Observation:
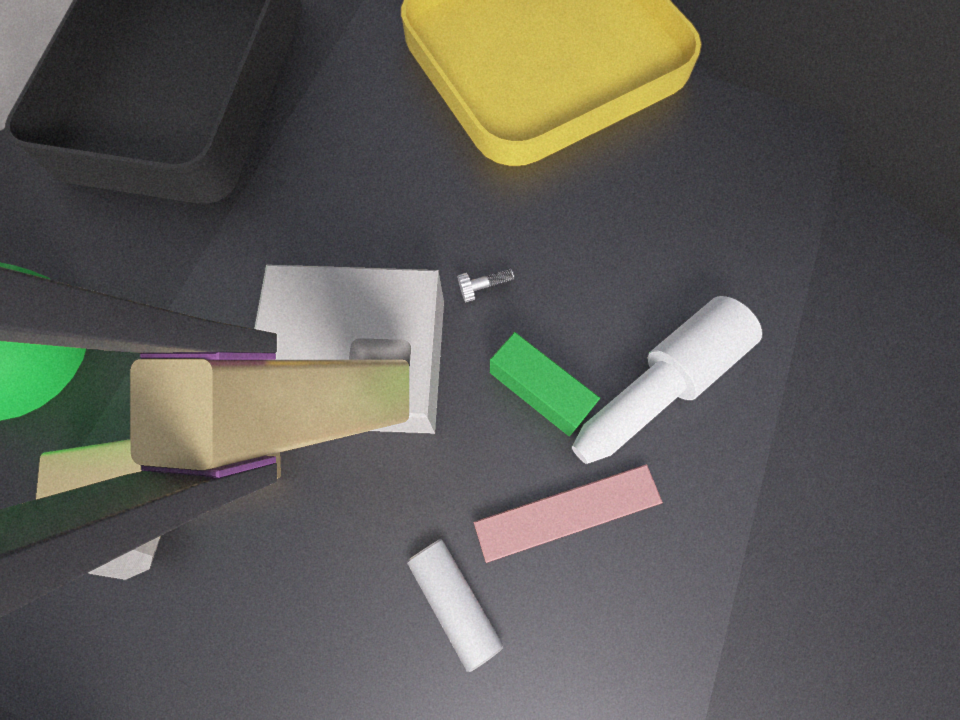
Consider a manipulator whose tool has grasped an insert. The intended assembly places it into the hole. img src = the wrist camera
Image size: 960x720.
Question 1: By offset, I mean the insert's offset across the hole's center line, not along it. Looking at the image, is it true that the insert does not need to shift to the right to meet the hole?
Yes

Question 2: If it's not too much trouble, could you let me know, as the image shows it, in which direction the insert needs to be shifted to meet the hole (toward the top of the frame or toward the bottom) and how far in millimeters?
Toward the top of the frame, 15.2 mm

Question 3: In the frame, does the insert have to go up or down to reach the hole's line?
It has to go up in the frame.

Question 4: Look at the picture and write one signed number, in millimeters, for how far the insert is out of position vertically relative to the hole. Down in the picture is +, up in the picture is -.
+15.2 mm

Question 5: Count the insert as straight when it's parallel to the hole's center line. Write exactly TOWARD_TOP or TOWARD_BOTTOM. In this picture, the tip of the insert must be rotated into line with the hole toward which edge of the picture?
TOWARD_BOTTOM

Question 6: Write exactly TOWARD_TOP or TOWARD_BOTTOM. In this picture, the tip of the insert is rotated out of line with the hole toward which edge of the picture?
TOWARD_TOP

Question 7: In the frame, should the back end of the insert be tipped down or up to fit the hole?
up

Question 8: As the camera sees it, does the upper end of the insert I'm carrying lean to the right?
No
